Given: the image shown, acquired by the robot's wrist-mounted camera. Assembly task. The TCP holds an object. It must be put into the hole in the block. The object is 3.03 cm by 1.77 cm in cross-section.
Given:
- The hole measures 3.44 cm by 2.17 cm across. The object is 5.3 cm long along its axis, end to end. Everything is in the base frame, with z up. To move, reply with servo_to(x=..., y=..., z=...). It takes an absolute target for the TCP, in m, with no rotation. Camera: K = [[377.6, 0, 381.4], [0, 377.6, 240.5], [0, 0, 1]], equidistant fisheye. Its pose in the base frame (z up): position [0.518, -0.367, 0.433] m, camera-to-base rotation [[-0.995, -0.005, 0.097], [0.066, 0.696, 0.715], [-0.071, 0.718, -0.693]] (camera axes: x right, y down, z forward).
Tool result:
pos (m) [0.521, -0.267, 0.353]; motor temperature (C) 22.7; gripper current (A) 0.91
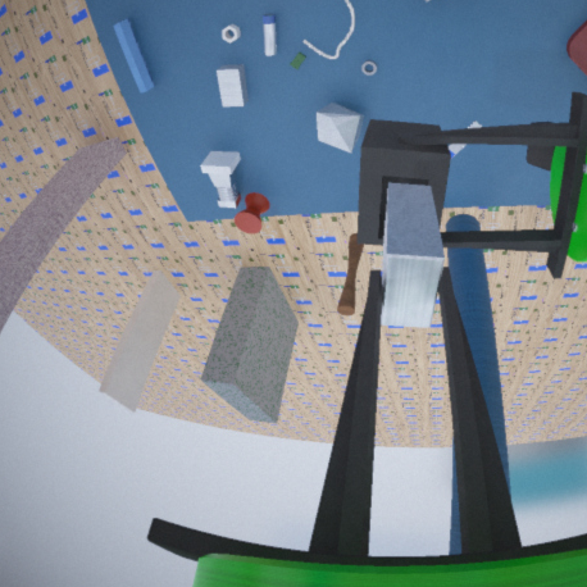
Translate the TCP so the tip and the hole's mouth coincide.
servo_to(x=0.523, y=-0.257, z=0.338)

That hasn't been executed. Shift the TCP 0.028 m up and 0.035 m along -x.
servo_to(x=0.486, y=-0.267, z=0.381)

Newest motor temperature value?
22.7 C
